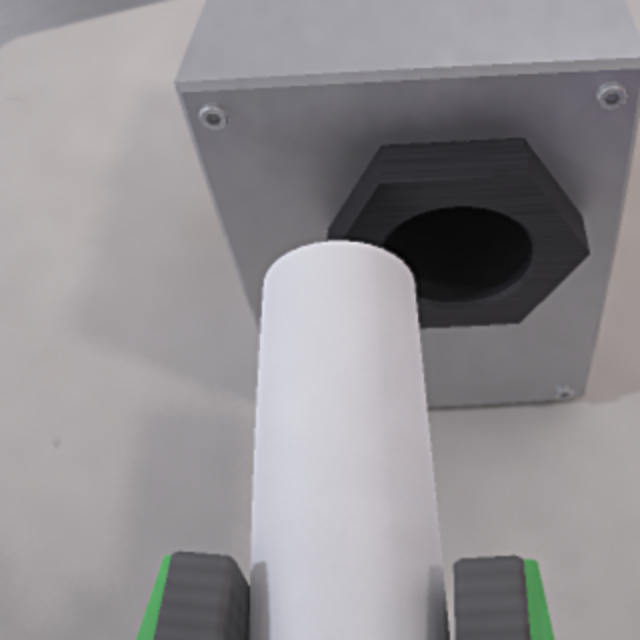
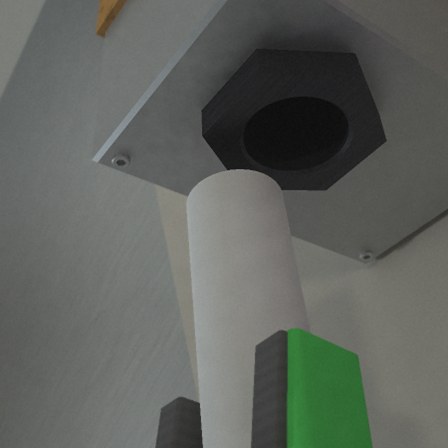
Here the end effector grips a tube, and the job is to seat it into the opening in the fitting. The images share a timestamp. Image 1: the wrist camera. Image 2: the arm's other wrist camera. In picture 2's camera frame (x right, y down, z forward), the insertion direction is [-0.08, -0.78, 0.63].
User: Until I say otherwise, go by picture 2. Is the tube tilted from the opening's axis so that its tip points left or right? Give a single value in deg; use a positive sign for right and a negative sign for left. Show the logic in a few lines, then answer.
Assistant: Tip at [234, 203]
30 mm back along its center line: [250, 313]
If it were straight, that would be at [243, 318]
The difference has a component of 7.3 px right
At about 4.9 px/mm, that's 7.3 / 4.9 = 1.5 mm
Its rear end leans asin(1.5 / 30) = 3° that way, so its tip points left
Answer: -3
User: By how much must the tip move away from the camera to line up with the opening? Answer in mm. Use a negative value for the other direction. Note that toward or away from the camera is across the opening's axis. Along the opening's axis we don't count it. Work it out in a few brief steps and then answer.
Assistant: Picture 2: tip at [234, 203], opening at [296, 138]
Picture 1: tip at [339, 290], opening at [457, 261]
Let g be the gap along the axis, d the offset away from picture 2's camera, and s the offset to the right in picture 2
s ≈ -16.0 mm
In picture 2 it looks 12.5 mm out along the axis: 0.73 g + 0.68 d + 0.05 s = 12.5
In picture 1 it looks -17.9 mm across the axis (right is positive): -0.76 d + 0.65 s = -17.9
Solving: g = 9.0 mm, d = 9.9 mm
Answer: -9.9
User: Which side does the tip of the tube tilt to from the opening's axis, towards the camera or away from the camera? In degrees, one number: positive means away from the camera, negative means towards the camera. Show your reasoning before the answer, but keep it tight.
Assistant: If it were straight, the tube would be seen about 52° from end-on
It's seen about 49° from end-on
Its rear end leans 52 - 49 = 3° towards the camera, so its tip points away from the camera
Answer: 3
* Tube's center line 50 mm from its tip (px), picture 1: [348, 622]
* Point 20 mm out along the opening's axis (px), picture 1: [463, 367]
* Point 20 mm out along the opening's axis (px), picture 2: [307, 207]
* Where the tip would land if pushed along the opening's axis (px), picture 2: [232, 174]
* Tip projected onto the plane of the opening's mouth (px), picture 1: [342, 245]
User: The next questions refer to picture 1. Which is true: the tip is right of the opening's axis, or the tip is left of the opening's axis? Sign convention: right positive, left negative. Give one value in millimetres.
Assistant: -18.4
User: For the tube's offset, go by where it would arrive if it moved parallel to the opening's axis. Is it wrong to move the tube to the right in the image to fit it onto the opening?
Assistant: No
